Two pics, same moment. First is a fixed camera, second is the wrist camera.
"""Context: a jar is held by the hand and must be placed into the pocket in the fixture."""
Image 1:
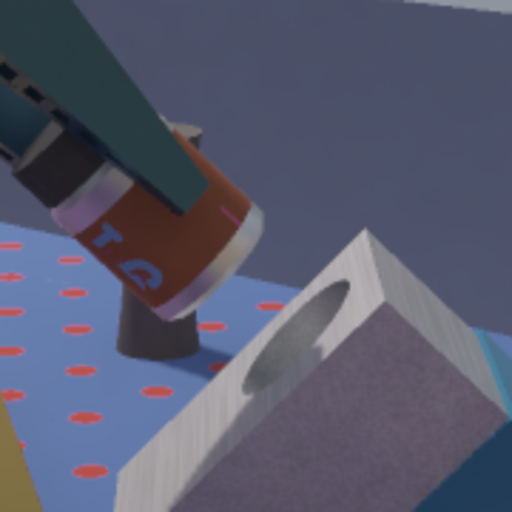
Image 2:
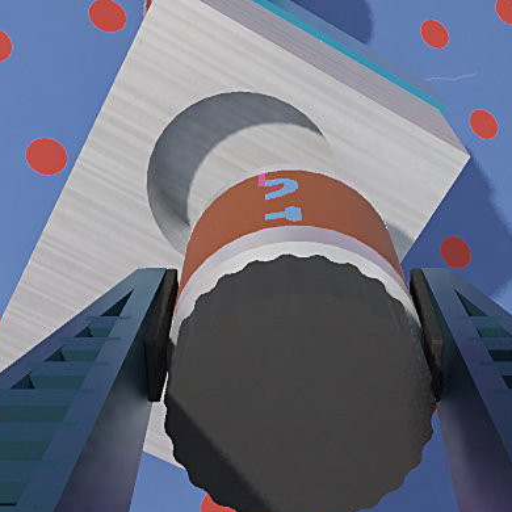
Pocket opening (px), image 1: (295, 336)
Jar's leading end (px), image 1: (217, 270)
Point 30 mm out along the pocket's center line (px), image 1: (207, 254)
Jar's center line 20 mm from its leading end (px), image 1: (157, 214)
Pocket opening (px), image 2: (243, 188)
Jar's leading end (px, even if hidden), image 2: (289, 258)
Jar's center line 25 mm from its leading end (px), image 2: (293, 321)
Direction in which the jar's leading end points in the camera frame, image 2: [-0.03, -0.43, 0.90]
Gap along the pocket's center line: 27.3 mm
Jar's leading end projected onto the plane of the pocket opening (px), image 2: (288, 208)
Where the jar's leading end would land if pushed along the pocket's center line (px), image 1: (299, 346)

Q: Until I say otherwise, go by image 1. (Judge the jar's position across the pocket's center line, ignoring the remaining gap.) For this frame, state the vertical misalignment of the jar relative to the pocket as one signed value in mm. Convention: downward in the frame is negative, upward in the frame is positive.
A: -1.1 mm

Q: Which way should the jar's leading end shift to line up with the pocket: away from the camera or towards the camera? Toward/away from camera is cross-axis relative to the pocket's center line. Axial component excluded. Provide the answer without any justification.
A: Away

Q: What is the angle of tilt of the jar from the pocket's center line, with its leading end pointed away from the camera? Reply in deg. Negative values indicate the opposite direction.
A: 1

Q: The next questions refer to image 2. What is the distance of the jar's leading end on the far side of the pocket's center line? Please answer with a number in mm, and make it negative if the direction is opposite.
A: 3.5

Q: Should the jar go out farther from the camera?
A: No
